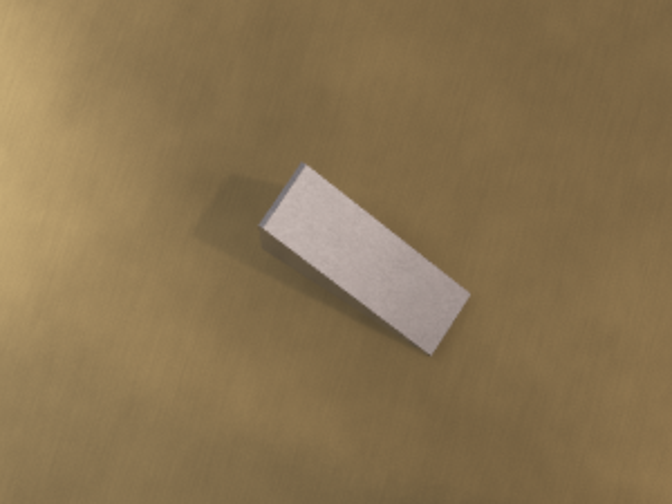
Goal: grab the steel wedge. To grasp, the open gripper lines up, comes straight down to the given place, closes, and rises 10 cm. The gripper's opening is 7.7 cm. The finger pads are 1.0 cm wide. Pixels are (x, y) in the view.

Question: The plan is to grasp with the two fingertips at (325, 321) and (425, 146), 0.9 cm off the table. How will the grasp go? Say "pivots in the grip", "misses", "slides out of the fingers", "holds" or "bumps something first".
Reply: holds
